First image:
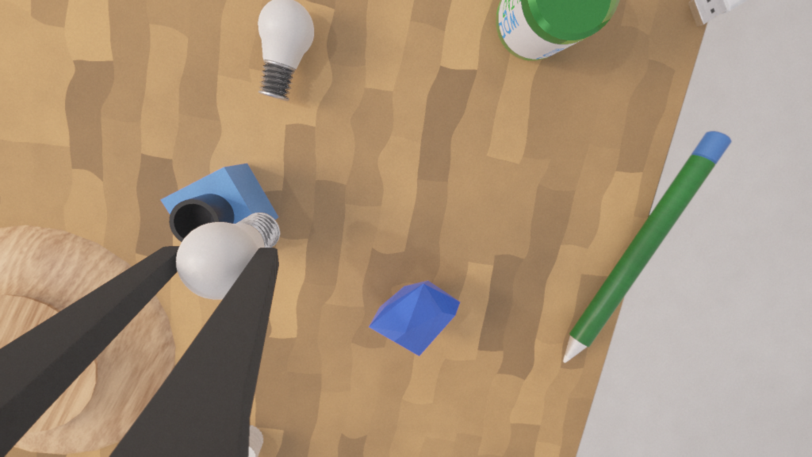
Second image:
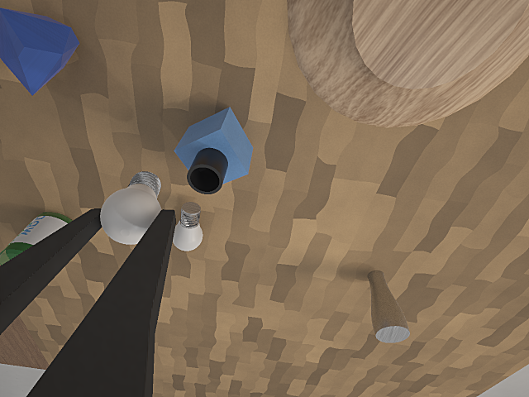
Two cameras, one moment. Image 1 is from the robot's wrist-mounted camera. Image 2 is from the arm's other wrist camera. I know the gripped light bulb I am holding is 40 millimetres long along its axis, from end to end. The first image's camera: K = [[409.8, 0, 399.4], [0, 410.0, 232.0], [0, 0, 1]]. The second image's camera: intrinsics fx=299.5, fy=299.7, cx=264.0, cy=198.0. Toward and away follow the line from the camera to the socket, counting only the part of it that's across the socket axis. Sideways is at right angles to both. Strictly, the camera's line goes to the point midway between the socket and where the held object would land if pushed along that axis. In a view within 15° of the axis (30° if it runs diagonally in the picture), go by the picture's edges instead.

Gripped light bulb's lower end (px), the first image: (263, 229)
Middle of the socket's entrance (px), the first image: (194, 223)
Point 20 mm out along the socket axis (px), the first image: (168, 235)
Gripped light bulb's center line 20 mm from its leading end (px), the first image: (235, 249)
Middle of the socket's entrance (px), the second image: (204, 179)
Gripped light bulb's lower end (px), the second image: (146, 183)
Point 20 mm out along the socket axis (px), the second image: (195, 204)
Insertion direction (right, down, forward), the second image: [0.06, -0.61, 0.79]
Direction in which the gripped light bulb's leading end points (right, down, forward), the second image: [-0.13, -0.51, 0.85]
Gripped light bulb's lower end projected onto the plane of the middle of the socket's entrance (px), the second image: (151, 175)
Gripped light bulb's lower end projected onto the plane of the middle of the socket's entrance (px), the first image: (267, 226)
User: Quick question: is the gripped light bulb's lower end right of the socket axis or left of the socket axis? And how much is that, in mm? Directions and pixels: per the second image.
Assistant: 23.9 mm left
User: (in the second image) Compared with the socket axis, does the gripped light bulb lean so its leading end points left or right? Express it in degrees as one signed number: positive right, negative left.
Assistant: -6
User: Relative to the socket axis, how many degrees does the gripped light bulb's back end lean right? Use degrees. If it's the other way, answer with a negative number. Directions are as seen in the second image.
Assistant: +6
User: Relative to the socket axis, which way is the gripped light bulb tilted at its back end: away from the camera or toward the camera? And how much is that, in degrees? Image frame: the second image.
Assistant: 12 degrees toward
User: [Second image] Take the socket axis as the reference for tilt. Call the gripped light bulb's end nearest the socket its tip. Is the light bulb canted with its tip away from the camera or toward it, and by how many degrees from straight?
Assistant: Tip away from the camera, 12°
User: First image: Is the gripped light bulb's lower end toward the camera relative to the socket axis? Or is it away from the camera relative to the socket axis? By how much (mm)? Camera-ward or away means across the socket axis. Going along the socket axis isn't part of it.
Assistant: 23.0 mm toward
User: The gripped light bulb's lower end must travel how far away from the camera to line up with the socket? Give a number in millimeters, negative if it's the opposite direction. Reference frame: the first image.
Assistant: +23.0
